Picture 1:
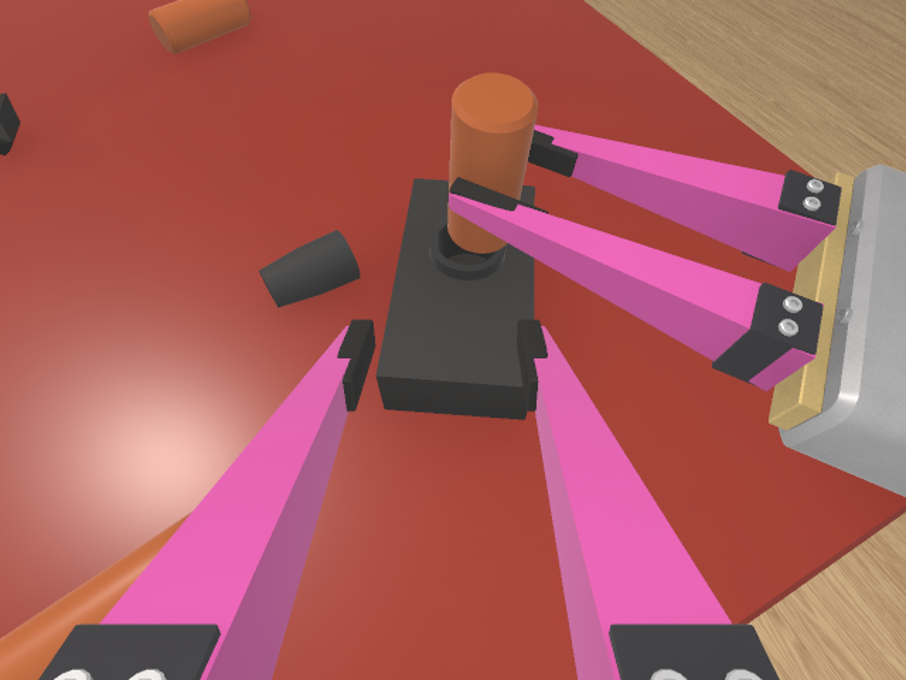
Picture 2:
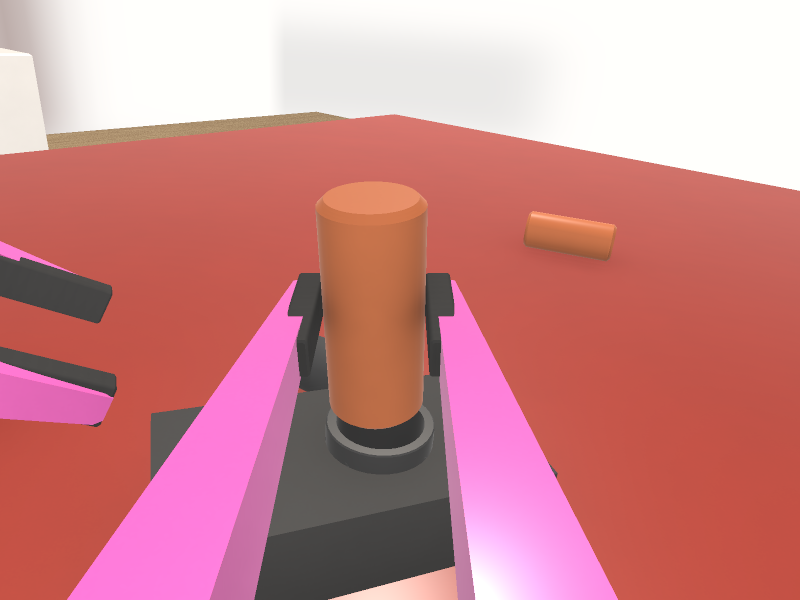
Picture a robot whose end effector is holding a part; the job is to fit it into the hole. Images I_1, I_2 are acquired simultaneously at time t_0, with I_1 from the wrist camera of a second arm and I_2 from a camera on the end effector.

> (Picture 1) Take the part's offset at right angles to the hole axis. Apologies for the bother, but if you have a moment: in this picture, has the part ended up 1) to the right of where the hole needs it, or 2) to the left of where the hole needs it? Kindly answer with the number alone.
1

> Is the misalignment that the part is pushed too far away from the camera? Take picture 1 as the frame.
No

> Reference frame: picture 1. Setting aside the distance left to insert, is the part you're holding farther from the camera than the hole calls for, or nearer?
Nearer

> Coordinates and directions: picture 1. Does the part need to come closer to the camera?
No.

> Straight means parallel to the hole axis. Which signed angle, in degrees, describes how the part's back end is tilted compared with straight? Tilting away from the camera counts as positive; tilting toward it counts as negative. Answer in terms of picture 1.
-6°

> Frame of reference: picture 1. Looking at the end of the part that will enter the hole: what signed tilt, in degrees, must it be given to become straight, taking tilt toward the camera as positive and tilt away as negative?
6°

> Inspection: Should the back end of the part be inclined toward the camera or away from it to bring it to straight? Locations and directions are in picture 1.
The back end should be inclined 6° away from the camera.

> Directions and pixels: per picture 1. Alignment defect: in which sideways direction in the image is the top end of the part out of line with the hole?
Right

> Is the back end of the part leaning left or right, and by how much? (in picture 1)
Right, 2°
